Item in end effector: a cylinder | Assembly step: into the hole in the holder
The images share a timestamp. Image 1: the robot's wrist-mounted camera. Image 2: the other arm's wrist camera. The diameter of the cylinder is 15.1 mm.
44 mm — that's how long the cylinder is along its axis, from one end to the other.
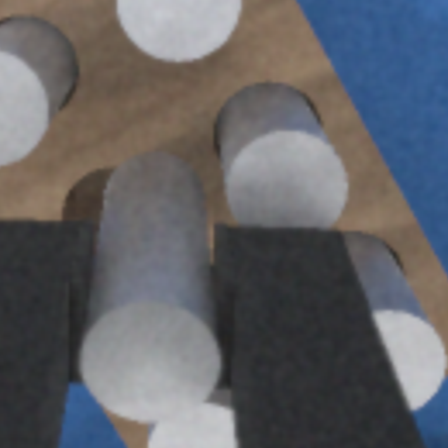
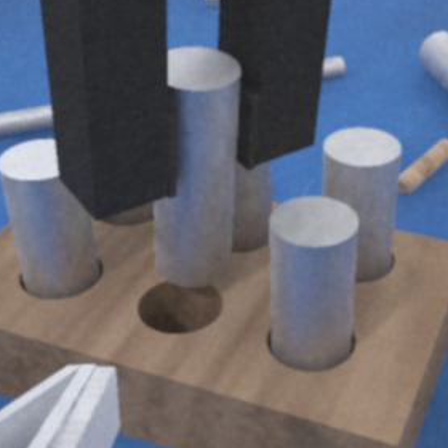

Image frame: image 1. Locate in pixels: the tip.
[154, 198]

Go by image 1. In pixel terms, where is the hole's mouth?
[114, 217]

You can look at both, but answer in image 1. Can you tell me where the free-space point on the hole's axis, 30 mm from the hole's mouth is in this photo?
[97, 296]

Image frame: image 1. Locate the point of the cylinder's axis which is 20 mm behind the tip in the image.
[153, 260]

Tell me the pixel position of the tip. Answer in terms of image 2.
[193, 261]

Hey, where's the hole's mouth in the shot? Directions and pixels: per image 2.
[180, 305]

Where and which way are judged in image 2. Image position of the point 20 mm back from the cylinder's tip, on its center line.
[194, 181]

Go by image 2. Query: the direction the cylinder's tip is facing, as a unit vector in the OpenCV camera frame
[-0.10, 0.78, 0.62]

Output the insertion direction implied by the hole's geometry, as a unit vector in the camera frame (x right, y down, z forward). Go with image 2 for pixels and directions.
[-0.02, 0.82, 0.57]

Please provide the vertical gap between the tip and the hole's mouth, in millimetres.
4.8

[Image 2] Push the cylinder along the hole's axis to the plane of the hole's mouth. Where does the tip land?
[194, 280]

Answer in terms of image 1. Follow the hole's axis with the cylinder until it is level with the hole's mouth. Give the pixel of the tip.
[155, 188]

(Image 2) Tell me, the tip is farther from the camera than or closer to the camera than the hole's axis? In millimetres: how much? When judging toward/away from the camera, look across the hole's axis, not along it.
7.5 mm farther

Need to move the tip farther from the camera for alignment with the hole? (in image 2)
No

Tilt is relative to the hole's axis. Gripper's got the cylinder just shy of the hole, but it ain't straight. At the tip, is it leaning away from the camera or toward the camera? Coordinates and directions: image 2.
Away

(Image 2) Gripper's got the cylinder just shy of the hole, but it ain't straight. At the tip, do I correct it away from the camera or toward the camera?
Toward

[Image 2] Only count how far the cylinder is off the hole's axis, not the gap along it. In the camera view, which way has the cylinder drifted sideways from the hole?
To the right

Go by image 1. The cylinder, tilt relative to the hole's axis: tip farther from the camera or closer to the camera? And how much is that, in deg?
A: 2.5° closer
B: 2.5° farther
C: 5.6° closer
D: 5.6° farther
C

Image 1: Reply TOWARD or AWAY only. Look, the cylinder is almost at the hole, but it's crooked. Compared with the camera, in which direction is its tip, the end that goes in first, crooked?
TOWARD

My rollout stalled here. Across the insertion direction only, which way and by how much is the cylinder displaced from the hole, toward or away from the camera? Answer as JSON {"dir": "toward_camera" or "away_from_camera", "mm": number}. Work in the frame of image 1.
{"dir": "toward_camera", "mm": 5.9}
